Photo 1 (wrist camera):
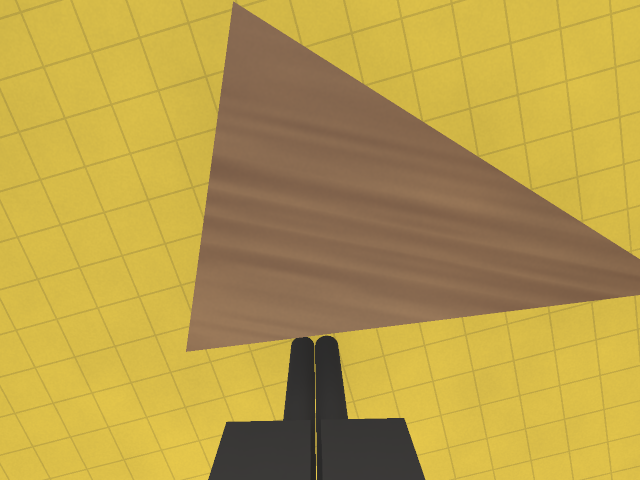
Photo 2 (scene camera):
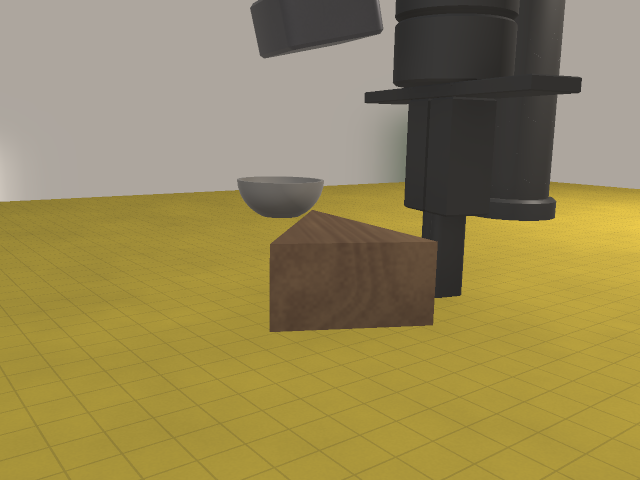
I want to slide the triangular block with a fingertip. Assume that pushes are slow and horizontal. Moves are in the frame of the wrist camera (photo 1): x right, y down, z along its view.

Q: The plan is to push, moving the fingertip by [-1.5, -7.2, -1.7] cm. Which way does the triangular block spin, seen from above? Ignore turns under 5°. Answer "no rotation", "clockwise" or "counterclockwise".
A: clockwise
